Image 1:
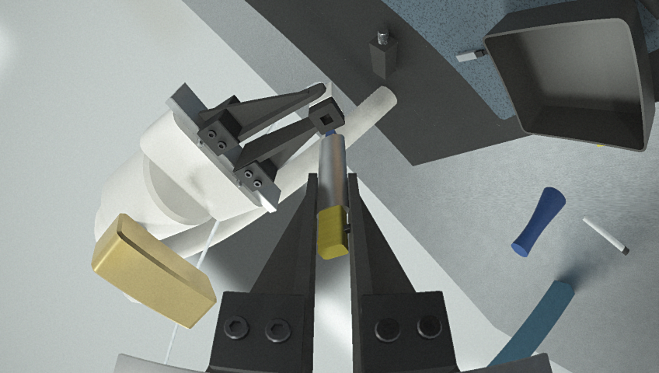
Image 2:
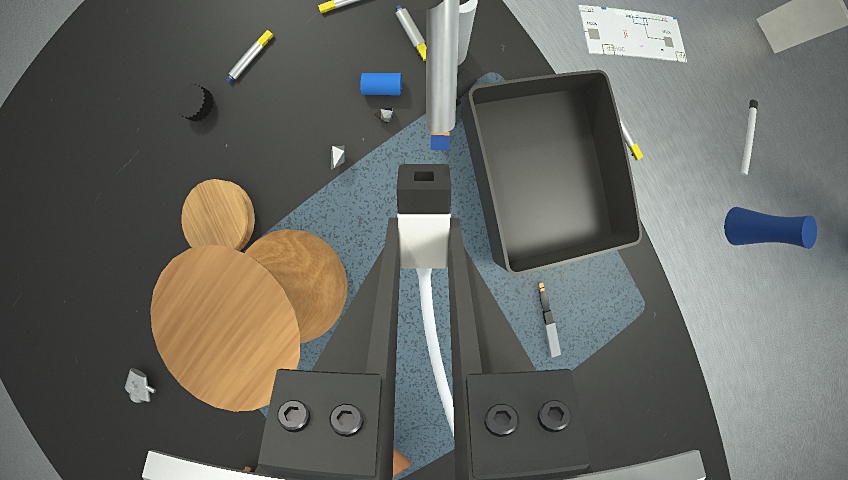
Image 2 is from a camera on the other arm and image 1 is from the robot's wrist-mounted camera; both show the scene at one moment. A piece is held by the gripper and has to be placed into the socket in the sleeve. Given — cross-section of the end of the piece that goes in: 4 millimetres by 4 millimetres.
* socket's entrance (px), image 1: (326, 119)
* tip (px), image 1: (331, 134)
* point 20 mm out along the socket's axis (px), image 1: (326, 145)
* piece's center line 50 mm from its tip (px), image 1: (332, 226)
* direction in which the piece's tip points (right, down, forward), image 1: [0.00, -0.68, 0.74]
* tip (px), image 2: (439, 146)
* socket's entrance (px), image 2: (423, 176)
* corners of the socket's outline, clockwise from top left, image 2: (414, 171), (433, 171), (434, 180), (413, 180)
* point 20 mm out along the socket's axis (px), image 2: (423, 93)
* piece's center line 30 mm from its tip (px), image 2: (442, 11)
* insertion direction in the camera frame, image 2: [0.00, 0.79, 0.62]
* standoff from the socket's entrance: 7.3 mm
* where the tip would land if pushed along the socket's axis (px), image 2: (439, 175)
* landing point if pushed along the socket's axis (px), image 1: (331, 125)

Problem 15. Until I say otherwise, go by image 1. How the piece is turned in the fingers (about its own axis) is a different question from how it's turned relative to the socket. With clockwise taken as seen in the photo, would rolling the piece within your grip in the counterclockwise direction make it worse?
Yes

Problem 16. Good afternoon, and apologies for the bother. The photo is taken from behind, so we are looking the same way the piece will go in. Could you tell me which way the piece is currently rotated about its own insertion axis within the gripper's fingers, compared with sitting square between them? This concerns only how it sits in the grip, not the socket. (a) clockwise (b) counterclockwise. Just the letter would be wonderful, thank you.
b

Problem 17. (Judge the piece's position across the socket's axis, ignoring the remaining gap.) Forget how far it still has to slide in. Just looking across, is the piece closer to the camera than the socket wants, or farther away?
farther away

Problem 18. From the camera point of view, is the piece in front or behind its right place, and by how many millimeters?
Behind, 2.8 mm

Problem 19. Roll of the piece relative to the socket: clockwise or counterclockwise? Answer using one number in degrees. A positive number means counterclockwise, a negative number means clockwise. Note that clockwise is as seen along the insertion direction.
-3

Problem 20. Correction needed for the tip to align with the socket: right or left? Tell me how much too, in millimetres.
left, 2.3 mm

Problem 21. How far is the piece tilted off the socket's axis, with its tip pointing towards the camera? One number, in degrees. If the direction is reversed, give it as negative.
0
